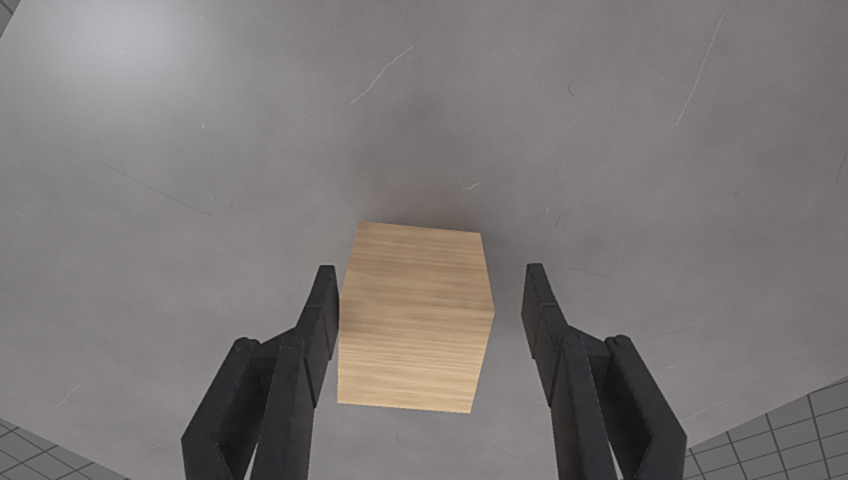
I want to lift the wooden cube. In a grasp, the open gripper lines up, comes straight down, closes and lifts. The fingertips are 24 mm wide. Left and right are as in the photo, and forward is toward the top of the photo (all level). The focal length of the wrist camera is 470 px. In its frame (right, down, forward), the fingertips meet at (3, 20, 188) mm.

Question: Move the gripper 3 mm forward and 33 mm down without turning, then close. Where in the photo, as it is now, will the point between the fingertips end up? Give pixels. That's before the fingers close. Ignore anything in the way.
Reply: (430, 241)

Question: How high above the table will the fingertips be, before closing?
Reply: 13 mm

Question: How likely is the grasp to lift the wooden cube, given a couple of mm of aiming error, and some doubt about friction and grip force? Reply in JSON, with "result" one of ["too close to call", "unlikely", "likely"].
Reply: {"result": "too close to call"}

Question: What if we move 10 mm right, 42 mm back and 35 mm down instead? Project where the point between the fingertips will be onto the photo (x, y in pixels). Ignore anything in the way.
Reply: (448, 315)

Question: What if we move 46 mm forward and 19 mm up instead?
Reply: (432, 211)

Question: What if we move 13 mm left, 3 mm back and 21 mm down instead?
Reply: (400, 267)

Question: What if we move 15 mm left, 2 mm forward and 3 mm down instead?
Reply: (393, 282)

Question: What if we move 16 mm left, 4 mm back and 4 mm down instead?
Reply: (391, 292)

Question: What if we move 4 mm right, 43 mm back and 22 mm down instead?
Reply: (438, 333)

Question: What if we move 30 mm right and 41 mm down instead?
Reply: (493, 238)
